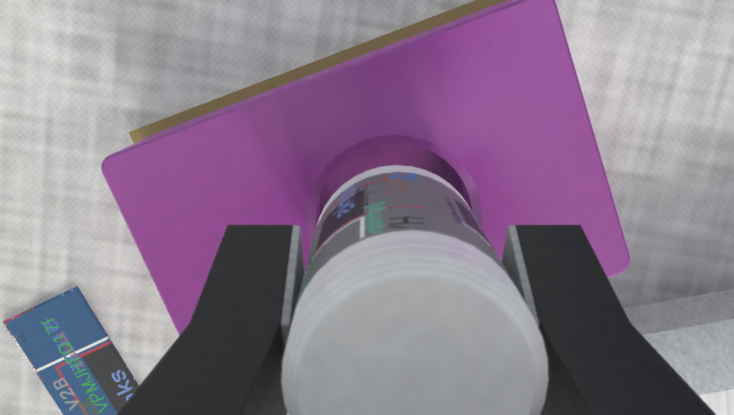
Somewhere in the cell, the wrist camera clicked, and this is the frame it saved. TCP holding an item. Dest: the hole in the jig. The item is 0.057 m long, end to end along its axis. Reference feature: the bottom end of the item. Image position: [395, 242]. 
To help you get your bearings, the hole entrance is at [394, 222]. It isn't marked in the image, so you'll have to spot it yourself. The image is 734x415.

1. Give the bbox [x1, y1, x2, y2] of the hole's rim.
[315, 143, 473, 296]
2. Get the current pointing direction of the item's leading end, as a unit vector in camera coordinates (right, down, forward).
[0.00, -0.24, 0.97]
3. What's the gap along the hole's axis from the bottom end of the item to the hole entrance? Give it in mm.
8.1 mm
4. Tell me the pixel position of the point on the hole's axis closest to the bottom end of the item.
[395, 233]
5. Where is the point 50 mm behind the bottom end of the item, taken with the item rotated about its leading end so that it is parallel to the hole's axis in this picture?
[412, 361]
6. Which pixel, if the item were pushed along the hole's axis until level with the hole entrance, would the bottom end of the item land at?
[394, 230]
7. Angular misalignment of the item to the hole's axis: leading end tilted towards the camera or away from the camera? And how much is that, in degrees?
0 deg
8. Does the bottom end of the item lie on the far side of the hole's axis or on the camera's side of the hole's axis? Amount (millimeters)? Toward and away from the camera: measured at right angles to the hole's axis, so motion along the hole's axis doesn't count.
Far side, 1.8 mm
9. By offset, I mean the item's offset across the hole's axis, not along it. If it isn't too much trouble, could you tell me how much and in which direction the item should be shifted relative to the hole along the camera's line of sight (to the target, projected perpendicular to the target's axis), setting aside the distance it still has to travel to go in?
1.8 mm toward the camera
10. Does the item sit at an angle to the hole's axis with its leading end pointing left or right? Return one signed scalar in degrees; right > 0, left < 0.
0
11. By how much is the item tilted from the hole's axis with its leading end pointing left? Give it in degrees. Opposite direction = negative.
0
